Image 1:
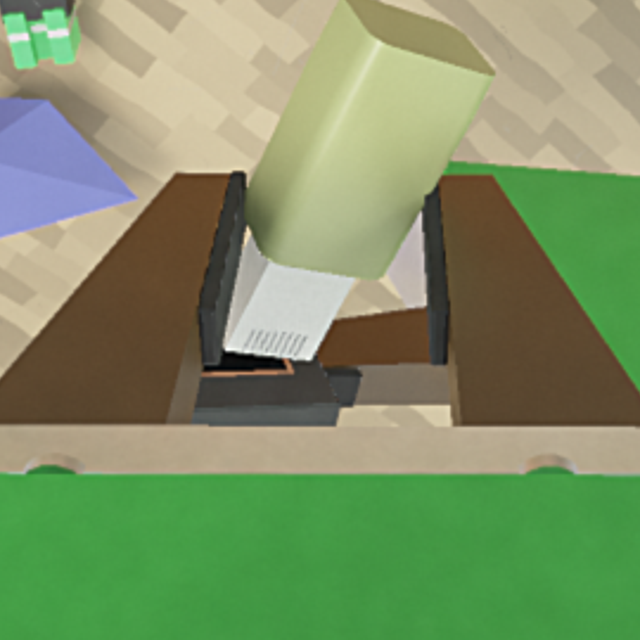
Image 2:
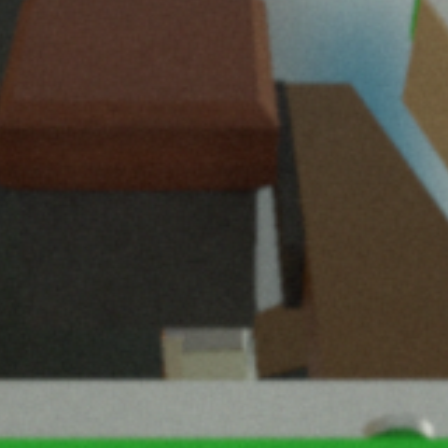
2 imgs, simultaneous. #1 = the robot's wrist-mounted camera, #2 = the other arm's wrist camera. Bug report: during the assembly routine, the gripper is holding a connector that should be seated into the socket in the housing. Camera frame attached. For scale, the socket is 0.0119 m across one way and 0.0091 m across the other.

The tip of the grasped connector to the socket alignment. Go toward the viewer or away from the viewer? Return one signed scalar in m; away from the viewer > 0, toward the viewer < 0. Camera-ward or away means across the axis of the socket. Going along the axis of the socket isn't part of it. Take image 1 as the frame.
0.007
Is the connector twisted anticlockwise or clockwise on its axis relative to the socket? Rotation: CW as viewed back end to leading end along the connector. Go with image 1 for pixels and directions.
Anticlockwise
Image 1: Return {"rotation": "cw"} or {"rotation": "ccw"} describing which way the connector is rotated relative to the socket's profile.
{"rotation": "ccw"}
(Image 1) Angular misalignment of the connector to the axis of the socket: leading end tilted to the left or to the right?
Left
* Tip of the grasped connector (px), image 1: [260, 338]
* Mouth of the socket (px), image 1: [237, 356]
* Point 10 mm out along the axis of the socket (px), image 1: [250, 292]
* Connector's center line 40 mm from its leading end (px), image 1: [404, 62]
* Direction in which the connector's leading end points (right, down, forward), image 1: [-0.44, 0.78, 0.44]
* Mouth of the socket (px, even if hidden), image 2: [144, 263]
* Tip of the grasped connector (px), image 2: [216, 324]
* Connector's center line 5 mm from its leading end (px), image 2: [220, 367]
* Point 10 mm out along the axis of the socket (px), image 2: [146, 340]
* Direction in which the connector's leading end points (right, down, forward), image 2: [-0.09, -0.94, -0.32]
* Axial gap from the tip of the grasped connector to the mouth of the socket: 0.008 m
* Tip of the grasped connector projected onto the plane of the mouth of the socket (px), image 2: [216, 262]
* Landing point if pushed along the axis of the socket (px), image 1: [250, 390]
